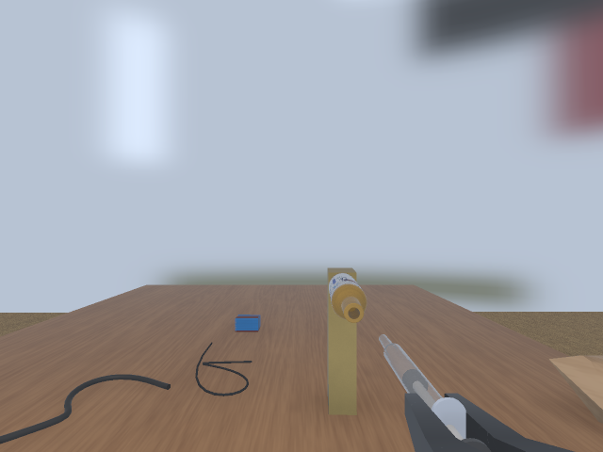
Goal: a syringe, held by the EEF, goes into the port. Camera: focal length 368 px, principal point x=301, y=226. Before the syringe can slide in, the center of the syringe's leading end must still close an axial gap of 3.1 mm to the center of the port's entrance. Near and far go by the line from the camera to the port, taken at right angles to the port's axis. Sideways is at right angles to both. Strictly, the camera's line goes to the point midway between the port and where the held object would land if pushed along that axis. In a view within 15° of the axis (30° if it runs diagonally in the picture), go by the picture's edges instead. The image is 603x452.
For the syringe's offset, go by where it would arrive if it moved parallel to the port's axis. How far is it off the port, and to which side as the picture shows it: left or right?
8 mm to the right
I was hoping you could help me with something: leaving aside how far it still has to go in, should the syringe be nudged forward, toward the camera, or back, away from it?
forward
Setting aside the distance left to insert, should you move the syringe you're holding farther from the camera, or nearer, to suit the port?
Nearer
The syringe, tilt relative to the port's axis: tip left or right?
left
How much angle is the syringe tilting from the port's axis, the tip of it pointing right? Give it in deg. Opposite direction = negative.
-2
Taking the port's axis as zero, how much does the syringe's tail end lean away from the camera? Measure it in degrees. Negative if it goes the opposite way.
2
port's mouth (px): x=353, y=313
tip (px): x=382, y=338
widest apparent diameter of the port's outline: 12 px
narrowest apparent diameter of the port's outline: 12 px
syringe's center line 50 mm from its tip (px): x=409, y=375
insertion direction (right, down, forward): [0.05, 0.01, 1.00]
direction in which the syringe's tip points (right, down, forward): [0.00, 0.00, 1.00]
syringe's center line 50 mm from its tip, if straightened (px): x=403, y=373
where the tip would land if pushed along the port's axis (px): x=381, y=336
